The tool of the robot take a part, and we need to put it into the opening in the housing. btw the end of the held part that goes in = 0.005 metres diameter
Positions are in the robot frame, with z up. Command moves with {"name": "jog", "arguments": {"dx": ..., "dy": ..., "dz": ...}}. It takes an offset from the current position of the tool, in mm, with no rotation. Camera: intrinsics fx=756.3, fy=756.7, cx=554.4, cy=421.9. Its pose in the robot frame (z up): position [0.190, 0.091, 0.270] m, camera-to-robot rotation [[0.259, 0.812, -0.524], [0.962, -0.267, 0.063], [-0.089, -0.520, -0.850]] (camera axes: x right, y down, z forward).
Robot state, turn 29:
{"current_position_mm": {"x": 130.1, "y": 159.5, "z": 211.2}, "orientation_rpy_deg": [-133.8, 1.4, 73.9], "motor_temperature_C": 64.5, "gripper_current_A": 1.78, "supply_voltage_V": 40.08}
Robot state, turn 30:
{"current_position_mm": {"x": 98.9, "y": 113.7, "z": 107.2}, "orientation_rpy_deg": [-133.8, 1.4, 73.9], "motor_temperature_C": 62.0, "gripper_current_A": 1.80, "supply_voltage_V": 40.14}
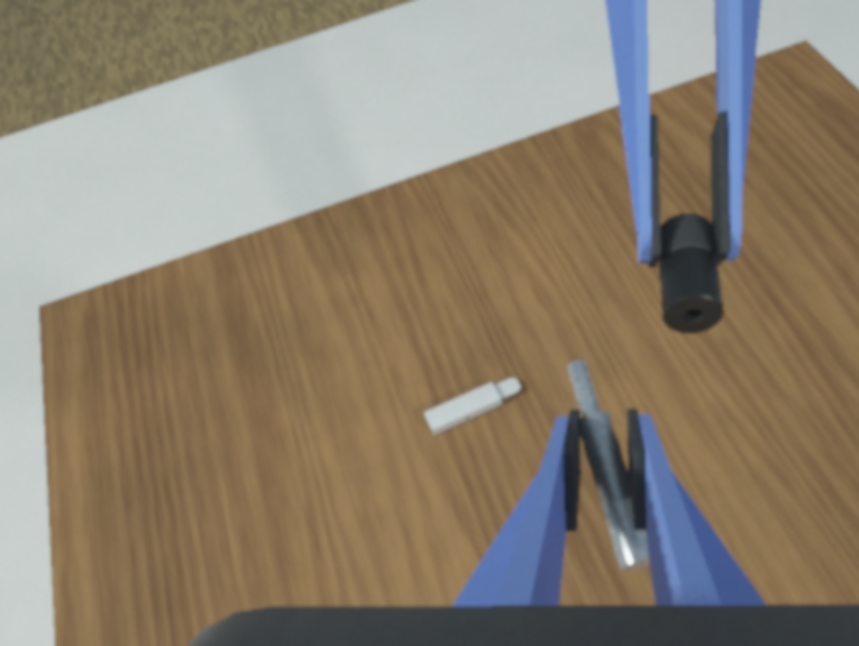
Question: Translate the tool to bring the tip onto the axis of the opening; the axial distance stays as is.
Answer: {"name": "jog", "arguments": {"dx": 8.4, "dy": 29.1, "dz": 1.5}}
